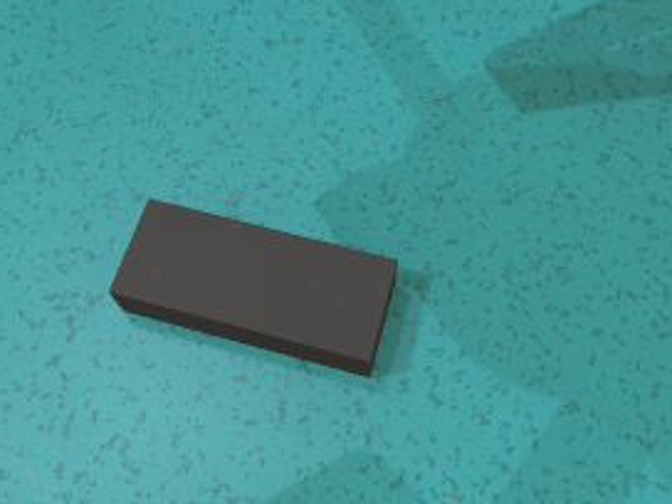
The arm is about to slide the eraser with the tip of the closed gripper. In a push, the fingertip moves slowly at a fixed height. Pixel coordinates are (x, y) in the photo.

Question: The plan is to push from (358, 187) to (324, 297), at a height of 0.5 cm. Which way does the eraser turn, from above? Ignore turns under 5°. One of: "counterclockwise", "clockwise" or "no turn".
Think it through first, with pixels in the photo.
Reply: In the photo, it goes mostly down.
The center of mass is at (256, 286).
The push's line passes right of the center of mass.
Pushing down, right of the center of mass, turns it clockwise.
Answer: clockwise
